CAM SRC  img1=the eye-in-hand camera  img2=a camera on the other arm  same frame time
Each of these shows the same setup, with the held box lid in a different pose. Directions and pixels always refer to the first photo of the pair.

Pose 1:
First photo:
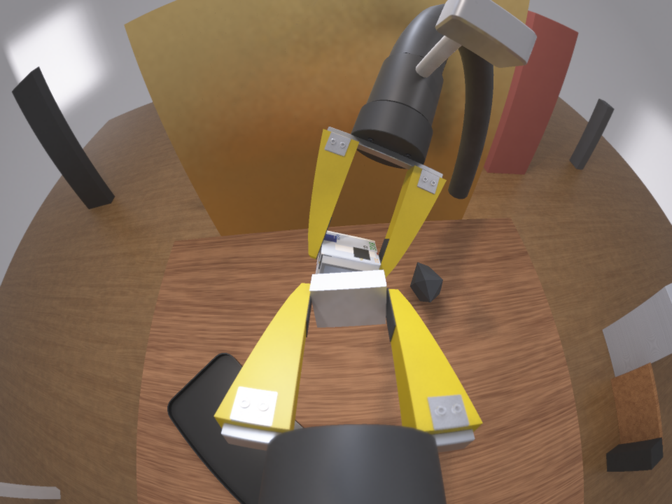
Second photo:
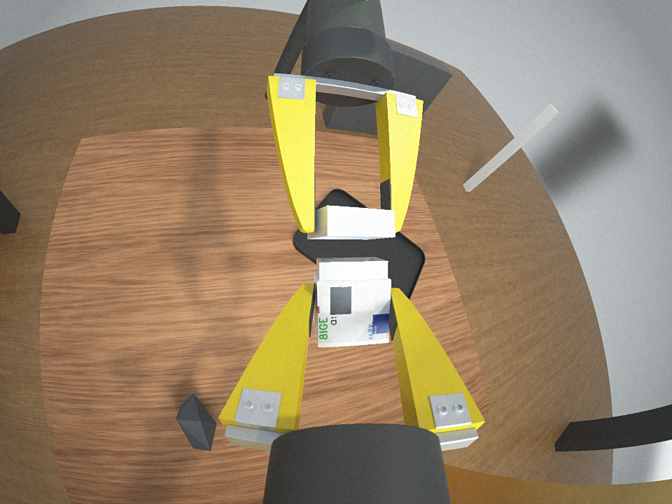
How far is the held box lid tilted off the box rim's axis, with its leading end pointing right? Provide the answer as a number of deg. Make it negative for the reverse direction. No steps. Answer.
1.1
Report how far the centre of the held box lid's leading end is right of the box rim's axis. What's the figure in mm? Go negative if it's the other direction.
1.8
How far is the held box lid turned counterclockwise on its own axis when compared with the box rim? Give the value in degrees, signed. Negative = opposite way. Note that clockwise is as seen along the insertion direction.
18.0
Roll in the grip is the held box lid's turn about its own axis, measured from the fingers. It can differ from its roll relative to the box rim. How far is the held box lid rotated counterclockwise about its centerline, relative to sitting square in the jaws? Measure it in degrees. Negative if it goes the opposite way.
9.5
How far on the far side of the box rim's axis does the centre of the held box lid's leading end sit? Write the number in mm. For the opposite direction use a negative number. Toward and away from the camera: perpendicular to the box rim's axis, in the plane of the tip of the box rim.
-4.1
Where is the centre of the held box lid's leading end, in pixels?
(349, 291)
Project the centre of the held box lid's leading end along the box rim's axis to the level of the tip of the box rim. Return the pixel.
(348, 280)
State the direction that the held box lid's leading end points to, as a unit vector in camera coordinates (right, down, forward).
[0.03, -0.52, 0.85]

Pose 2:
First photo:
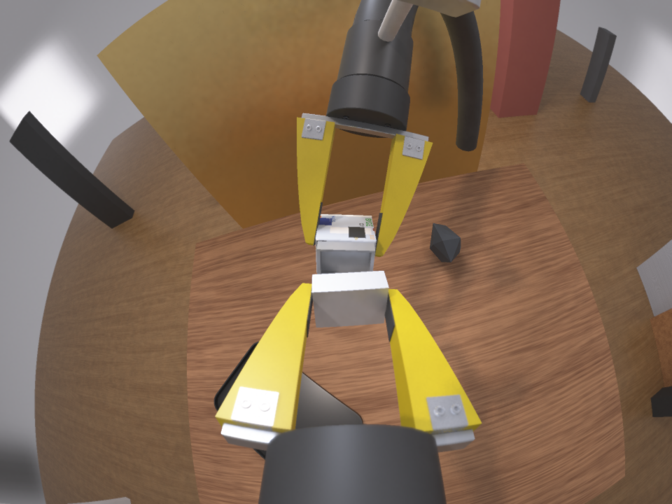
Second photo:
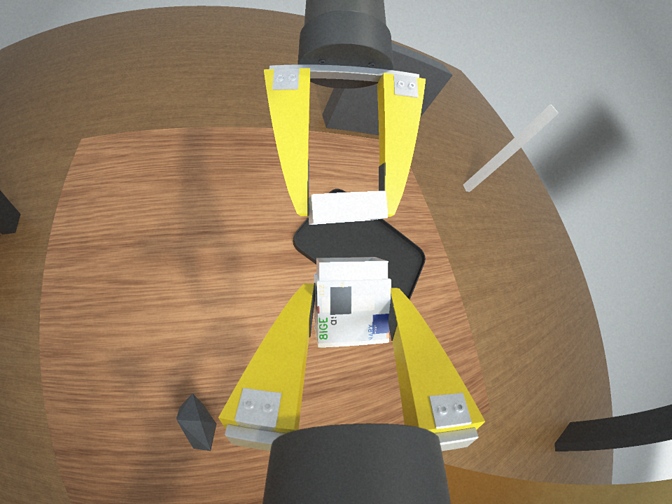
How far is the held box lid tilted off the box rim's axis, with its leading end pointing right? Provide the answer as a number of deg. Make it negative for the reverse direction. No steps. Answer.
-4.4
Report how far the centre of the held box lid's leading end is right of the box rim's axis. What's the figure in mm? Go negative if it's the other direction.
2.0
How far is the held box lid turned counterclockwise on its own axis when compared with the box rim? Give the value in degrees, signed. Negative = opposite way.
2.5
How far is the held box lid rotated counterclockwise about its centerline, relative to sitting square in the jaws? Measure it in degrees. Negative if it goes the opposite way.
5.5
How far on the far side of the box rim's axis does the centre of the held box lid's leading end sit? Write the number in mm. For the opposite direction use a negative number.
2.6
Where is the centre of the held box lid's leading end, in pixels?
(348, 291)
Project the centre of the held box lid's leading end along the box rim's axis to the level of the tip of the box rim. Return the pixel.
(347, 269)
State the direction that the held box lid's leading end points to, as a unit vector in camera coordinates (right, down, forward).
[-0.05, -0.56, 0.83]

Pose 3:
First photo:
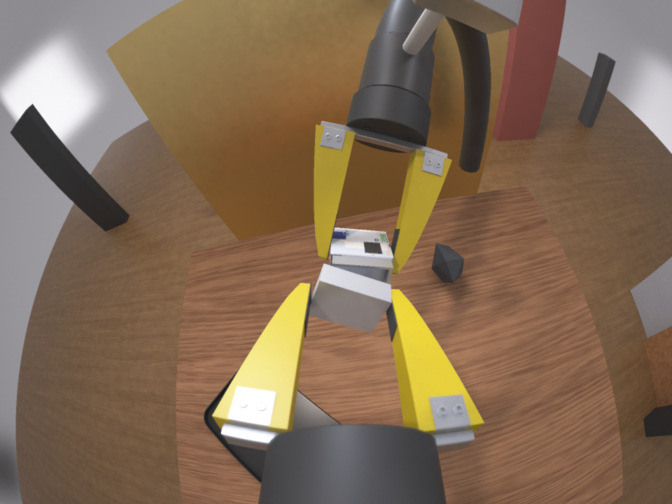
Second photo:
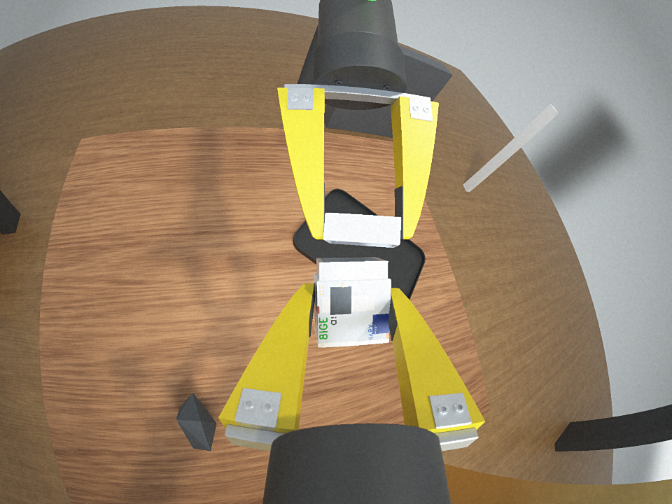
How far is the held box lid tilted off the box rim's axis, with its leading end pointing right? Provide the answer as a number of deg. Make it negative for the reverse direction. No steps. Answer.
5.7
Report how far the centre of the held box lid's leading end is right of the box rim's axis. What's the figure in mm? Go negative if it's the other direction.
-8.0
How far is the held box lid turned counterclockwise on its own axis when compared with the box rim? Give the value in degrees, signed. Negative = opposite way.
-13.6
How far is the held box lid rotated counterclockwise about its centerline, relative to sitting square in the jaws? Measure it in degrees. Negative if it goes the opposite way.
-13.4
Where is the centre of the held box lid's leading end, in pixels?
(349, 291)
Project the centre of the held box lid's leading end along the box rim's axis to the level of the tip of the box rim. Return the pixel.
(349, 282)
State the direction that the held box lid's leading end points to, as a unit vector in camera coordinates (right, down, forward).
[0.12, -0.57, 0.81]
